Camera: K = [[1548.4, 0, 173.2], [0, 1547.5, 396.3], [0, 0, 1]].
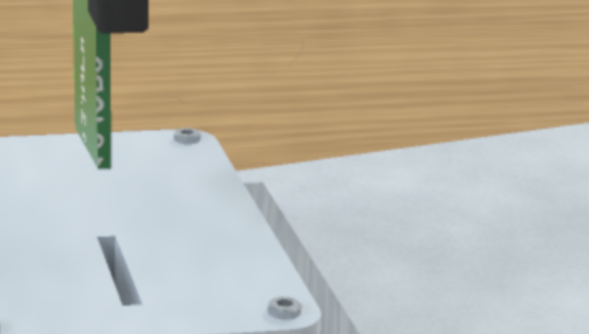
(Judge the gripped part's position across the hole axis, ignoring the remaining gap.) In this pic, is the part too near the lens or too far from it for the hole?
Too far
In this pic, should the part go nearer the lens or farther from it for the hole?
Nearer
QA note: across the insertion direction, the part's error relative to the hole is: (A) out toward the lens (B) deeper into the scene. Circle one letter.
B
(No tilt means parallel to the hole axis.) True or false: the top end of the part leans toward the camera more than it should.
False
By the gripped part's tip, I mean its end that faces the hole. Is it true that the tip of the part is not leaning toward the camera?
No
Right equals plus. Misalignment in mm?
-4 mm
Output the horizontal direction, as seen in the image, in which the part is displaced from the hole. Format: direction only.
left
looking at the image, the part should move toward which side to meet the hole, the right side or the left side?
the right side
